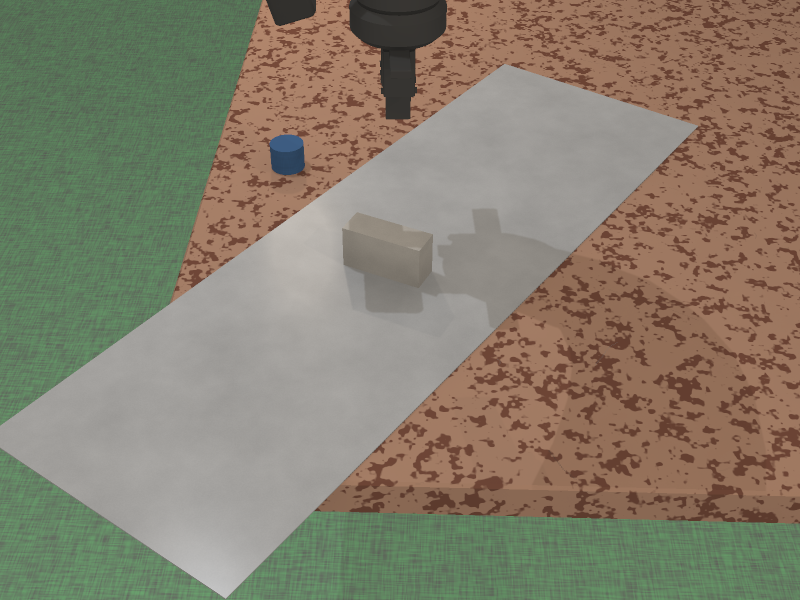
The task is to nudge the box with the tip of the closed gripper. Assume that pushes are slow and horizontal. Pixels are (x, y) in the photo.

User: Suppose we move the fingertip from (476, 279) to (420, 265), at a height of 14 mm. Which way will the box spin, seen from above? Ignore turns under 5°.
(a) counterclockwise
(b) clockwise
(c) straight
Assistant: c
